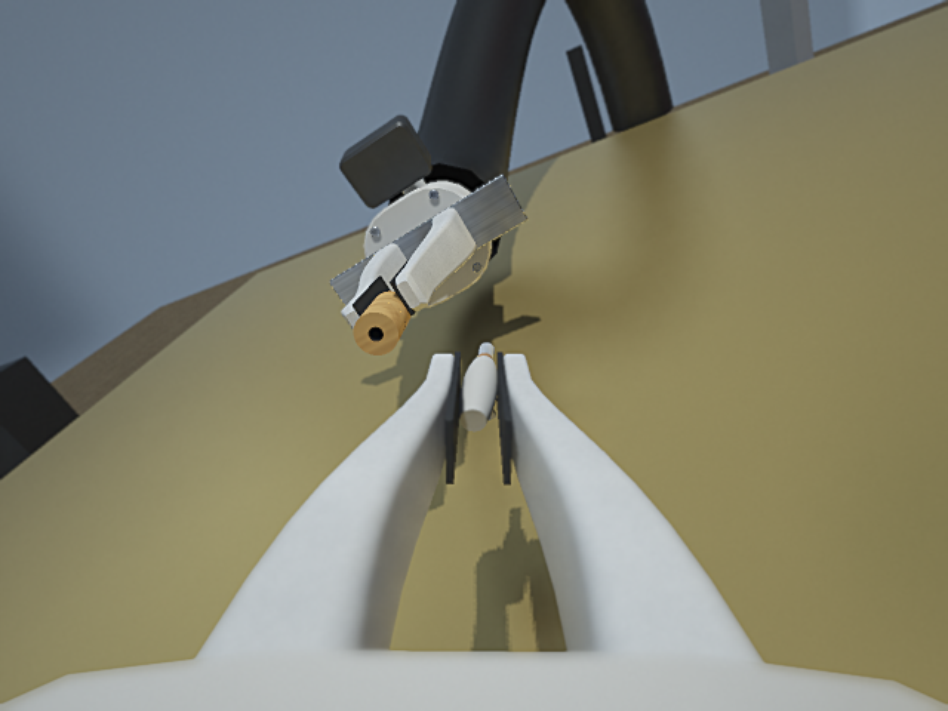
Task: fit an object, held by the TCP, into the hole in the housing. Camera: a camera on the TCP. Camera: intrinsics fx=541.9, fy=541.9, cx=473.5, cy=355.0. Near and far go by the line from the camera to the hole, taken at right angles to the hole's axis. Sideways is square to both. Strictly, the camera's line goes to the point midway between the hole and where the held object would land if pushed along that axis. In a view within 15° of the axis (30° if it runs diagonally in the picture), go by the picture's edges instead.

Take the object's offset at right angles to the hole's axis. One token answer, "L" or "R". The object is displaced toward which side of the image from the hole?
R
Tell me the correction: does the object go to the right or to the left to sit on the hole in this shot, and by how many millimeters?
To the left, 29.8 millimeters
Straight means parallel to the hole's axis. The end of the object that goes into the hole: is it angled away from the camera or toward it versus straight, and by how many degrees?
Toward the camera, 7°
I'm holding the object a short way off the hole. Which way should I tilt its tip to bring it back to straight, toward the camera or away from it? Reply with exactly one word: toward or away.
away
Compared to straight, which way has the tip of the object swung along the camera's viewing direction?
Toward the camera
